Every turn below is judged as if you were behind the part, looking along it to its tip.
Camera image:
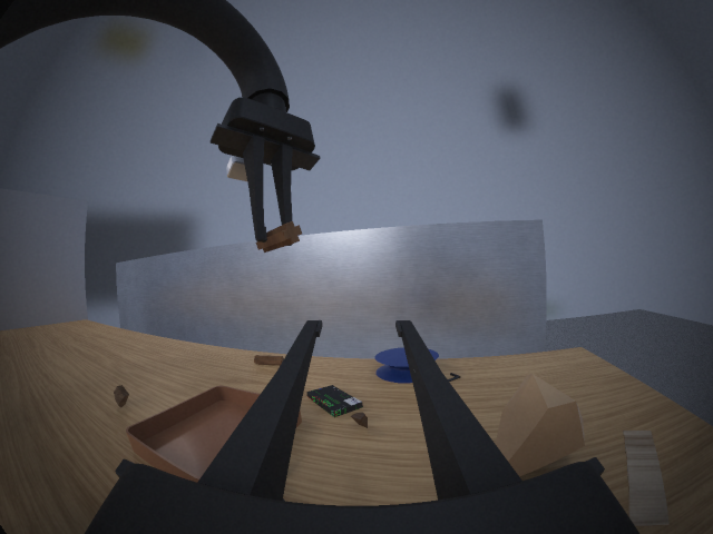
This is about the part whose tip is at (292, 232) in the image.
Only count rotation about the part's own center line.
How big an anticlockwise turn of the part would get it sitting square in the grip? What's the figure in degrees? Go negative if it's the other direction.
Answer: +26
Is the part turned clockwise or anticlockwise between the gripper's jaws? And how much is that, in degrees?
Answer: 26° clockwise
